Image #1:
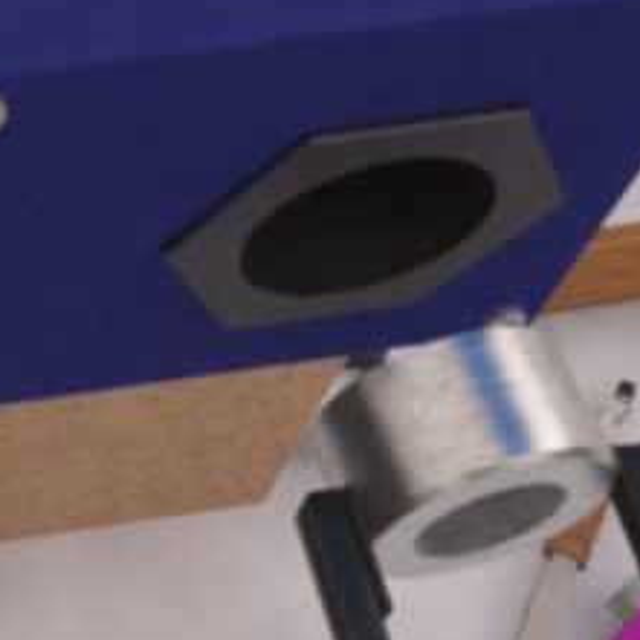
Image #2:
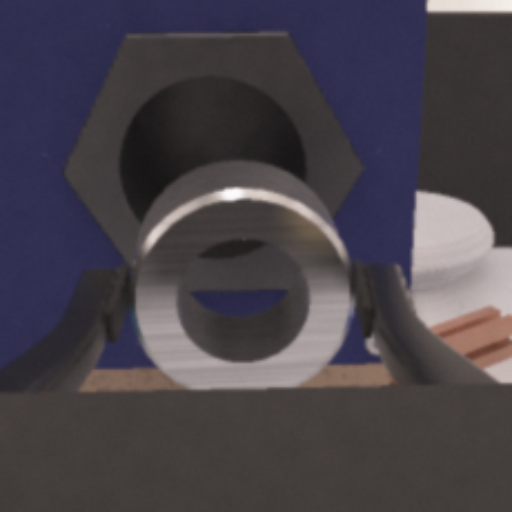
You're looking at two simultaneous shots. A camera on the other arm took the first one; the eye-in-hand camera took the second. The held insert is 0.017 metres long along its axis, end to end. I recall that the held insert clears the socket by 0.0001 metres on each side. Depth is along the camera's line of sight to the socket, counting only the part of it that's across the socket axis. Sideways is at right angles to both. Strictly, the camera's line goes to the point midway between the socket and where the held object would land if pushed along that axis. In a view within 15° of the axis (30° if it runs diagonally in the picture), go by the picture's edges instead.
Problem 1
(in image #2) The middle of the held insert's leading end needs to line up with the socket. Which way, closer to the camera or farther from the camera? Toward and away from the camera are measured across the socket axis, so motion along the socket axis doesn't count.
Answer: closer
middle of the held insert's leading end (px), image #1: (432, 398)
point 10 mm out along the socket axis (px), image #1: (391, 299)
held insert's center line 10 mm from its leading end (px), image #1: (465, 468)
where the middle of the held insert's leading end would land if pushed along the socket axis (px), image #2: (241, 218)
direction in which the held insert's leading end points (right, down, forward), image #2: [-0.09, -0.43, 0.90]
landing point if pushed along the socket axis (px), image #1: (382, 260)
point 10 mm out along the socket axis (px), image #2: (210, 189)
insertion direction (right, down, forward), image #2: [-0.03, -0.47, 0.88]
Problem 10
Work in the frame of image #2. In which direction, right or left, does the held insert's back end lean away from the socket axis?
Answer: right
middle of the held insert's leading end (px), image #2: (238, 261)
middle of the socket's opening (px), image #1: (366, 230)
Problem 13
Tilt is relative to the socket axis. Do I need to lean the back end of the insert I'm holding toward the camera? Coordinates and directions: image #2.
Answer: No.
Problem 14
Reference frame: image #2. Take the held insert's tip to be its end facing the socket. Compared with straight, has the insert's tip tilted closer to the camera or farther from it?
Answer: Farther from the camera.
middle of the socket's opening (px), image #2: (213, 171)
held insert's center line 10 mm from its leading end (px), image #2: (241, 284)
